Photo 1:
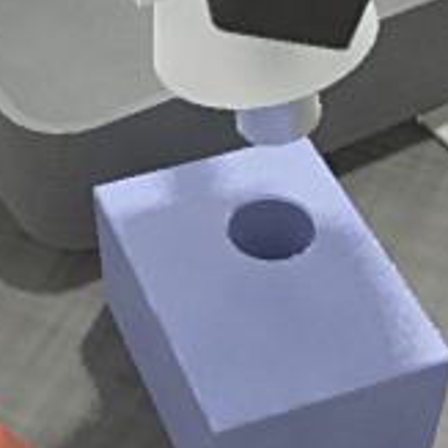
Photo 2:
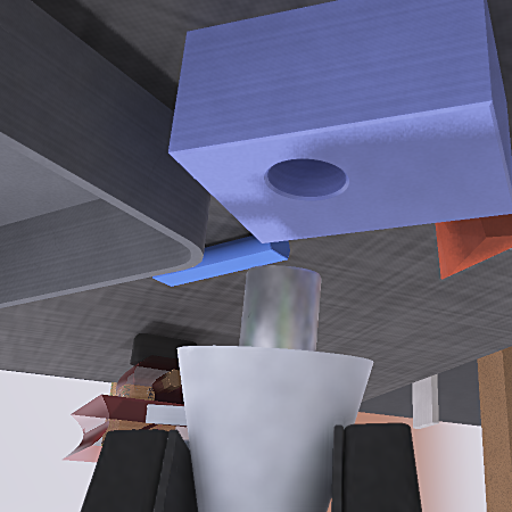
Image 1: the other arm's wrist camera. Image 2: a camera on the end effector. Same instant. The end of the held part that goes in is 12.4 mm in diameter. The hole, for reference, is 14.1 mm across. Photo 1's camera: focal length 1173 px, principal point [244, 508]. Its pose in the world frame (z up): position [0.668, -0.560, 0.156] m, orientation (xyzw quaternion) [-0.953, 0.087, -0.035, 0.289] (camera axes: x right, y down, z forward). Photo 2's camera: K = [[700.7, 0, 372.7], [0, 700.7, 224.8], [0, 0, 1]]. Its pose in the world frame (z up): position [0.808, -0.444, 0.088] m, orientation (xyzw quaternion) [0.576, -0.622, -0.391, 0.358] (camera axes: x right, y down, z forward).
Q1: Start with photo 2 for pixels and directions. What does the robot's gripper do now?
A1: Swing the held part's back end 11 deg nearer to the camera, pivoting on its tip. Move the held part 2.9 mm to the right. Then guide it straight in.
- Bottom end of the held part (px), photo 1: [279, 120]
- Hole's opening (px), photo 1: [271, 226]
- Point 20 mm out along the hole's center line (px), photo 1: [276, 122]
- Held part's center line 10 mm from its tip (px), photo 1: [268, 61]
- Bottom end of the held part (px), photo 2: [284, 272]
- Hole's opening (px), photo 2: [306, 180]
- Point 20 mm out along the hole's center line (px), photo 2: [301, 285]
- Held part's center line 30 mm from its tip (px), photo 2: [267, 462]
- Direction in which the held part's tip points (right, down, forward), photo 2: [0.06, -0.96, 0.26]
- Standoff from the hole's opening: 18.0 mm
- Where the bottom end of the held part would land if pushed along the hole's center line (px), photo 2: [290, 178]
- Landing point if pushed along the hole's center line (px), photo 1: [274, 214]
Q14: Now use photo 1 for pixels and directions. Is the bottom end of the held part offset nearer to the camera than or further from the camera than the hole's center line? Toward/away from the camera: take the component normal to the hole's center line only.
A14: Further
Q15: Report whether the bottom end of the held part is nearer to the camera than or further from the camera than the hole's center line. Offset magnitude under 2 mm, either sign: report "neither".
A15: Further
